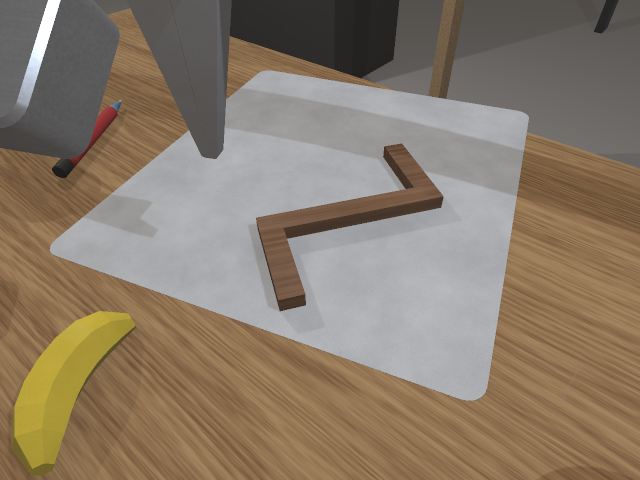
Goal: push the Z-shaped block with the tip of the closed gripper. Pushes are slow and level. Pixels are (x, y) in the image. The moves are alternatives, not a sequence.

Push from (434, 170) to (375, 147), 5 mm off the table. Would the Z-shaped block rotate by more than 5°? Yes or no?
Yes

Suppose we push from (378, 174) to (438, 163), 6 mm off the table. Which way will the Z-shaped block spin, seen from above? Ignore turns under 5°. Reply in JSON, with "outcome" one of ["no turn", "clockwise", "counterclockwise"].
{"outcome": "clockwise"}

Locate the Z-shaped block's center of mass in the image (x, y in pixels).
(351, 212)

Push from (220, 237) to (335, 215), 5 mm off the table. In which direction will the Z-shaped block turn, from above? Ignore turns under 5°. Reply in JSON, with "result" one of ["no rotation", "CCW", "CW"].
{"result": "no rotation"}

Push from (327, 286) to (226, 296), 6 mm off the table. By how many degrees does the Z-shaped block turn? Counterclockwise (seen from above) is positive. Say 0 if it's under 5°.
-21

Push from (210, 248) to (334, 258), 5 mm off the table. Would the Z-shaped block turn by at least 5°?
Yes.
